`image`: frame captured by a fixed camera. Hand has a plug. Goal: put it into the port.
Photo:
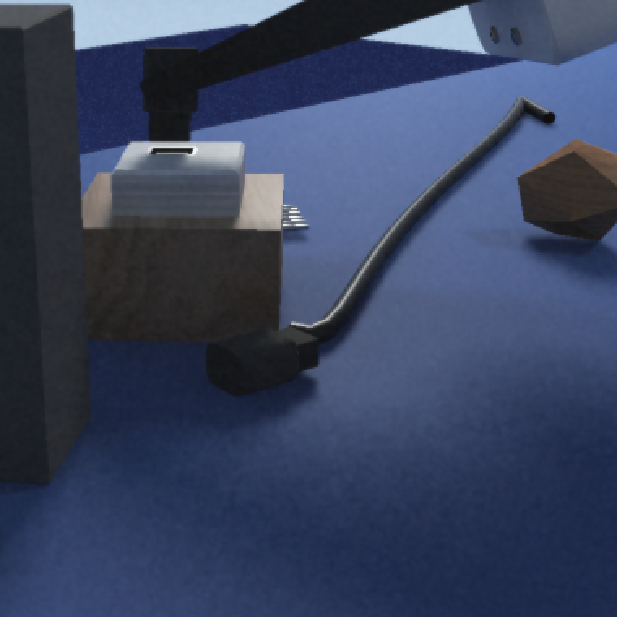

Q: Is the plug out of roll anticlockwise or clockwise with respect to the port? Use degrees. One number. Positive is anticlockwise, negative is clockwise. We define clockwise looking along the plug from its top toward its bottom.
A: 1

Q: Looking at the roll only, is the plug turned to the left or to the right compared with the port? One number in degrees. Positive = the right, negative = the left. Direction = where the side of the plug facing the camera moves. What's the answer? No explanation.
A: 1

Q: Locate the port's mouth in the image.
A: (171, 151)

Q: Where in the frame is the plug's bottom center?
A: (169, 140)

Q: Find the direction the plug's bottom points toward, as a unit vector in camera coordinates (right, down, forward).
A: [-0.01, 0.97, 0.26]

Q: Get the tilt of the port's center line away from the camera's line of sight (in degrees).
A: 77

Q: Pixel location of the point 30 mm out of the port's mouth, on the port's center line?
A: (170, 43)

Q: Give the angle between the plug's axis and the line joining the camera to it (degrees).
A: 85

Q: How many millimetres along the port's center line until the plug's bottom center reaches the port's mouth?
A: 3 mm

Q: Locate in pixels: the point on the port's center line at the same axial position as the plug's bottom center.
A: (171, 141)

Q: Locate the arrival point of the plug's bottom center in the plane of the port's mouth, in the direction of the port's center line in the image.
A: (170, 150)
